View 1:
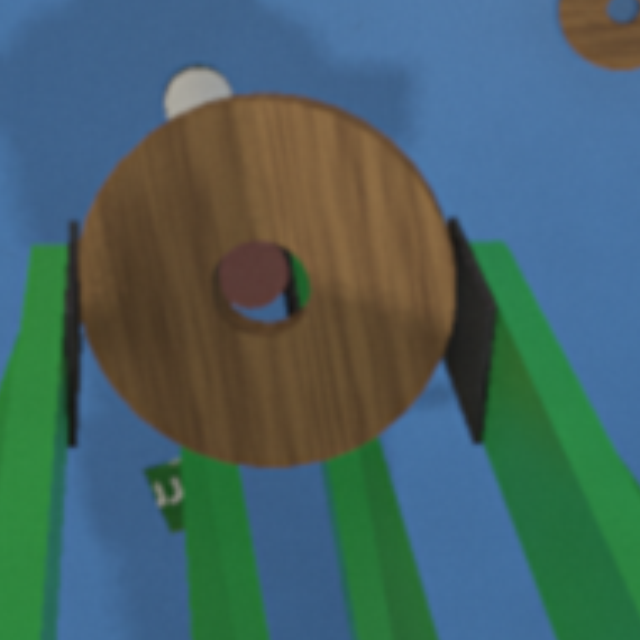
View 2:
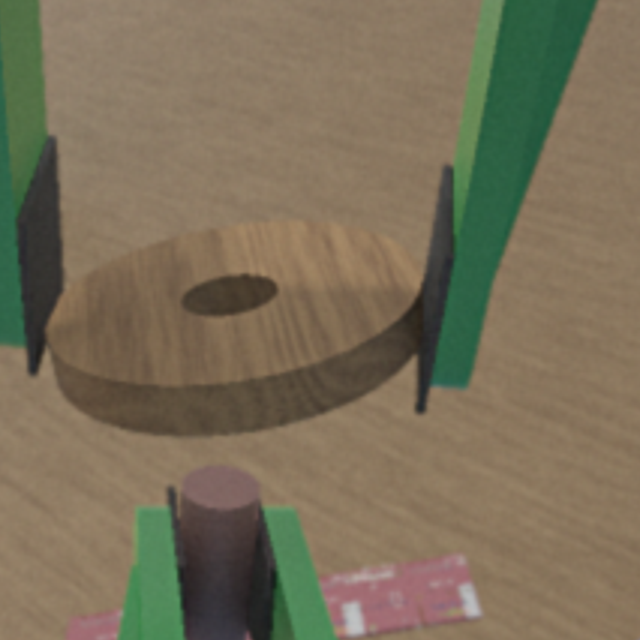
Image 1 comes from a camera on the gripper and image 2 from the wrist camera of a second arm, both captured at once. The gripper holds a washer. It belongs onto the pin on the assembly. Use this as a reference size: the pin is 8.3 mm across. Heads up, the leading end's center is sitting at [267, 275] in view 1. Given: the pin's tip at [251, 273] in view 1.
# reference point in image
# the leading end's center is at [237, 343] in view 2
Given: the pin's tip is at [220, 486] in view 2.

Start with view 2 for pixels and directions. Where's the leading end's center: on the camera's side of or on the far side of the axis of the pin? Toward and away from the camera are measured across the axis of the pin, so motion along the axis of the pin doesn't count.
Far side
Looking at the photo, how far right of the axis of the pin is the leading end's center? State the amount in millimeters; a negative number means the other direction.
0.6
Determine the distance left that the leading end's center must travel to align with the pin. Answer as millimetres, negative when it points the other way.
0.6
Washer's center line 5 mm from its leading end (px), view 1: [261, 287]
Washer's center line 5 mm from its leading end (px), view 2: [230, 299]
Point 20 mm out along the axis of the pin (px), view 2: [232, 316]
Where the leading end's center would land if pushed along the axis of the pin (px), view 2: [228, 467]
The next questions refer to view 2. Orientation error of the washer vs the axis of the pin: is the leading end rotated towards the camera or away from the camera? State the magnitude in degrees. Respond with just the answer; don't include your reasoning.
Towards, 1°
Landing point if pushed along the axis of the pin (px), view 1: [255, 239]
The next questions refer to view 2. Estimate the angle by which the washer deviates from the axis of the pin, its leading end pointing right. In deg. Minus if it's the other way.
12
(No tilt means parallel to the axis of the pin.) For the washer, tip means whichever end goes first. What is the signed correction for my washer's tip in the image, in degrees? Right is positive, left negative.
-12°
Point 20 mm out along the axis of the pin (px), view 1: [267, 326]
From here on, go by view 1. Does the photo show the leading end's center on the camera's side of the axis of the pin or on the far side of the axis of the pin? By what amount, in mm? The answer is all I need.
Camera's side, 3.6 mm
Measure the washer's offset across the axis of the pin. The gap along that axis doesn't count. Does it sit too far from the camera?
No.
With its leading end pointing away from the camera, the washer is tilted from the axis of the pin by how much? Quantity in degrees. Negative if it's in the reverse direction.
4
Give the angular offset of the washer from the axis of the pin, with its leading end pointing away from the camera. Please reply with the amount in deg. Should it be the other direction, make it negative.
4
